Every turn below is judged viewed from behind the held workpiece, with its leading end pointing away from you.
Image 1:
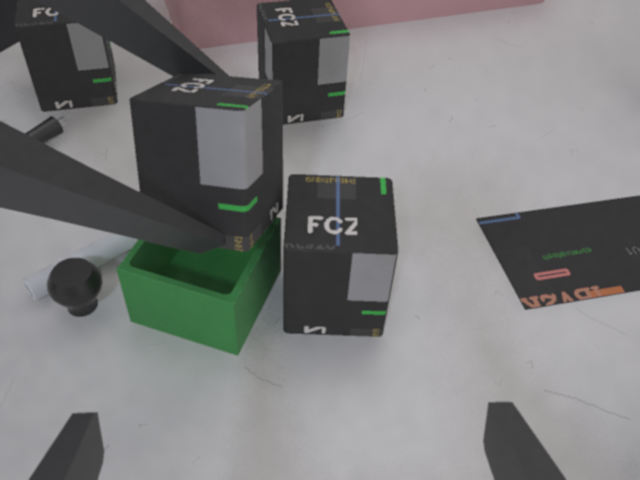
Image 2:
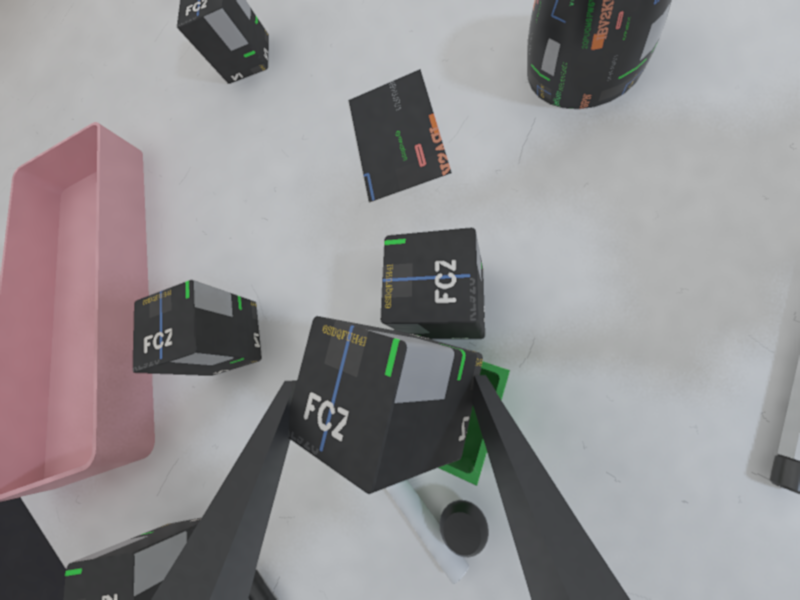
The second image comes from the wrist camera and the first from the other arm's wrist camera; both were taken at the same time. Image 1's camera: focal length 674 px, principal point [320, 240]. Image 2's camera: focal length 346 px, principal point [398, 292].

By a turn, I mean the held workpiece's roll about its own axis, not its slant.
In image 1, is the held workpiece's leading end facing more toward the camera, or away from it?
Away

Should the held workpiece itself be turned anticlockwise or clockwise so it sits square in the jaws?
Anticlockwise
